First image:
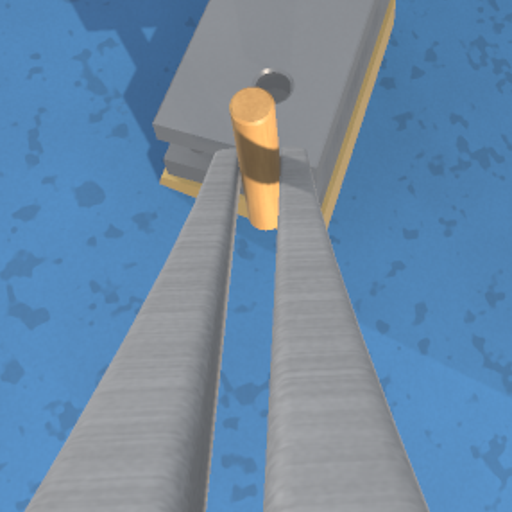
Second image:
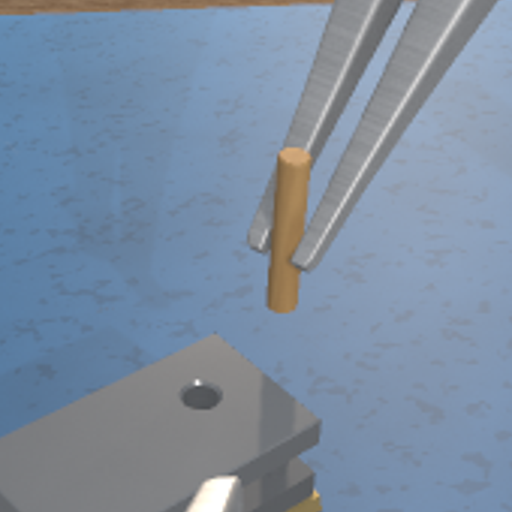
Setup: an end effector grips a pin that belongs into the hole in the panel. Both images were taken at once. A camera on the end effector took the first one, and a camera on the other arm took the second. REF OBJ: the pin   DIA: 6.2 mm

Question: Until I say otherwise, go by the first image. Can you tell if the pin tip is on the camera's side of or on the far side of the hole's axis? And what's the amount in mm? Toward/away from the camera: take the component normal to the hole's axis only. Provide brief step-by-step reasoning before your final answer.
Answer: The first image: tip at (266, 213), hole at (272, 85)
The second image: tip at (281, 305), hole at (201, 395)
Let g be the gap along the axis, d the offset away from the first image's camera, and s the offset to the right in the first image
s ≈ -3.6 mm
In the first image it looks -20.9 mm out along the axis: 0.52 g + 0.85 d + 0.02 s = -20.9
In the second image it looks 18.4 mm out along the axis: 0.73 g - 0.62 d + 0.3 s = 18.4
Solving: g = 3.9 mm, d = -26.9 mm
Answer: camera's side, 26.9 mm
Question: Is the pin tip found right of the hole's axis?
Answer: no
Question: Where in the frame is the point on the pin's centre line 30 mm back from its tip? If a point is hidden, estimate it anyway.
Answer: (254, 124)
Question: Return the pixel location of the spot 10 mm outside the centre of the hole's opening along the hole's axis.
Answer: (270, 56)
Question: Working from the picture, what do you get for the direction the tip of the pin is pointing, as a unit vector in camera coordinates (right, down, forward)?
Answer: [-0.01, 0.57, 0.82]
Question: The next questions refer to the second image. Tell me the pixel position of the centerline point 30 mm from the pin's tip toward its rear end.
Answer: (292, 180)
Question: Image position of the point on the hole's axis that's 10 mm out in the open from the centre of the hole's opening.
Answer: (203, 355)
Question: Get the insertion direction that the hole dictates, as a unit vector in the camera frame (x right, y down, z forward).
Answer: [-0.17, 0.77, 0.62]
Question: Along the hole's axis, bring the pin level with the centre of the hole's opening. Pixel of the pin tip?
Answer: (280, 319)
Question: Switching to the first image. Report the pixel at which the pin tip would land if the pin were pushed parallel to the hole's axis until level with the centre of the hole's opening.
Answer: (267, 223)
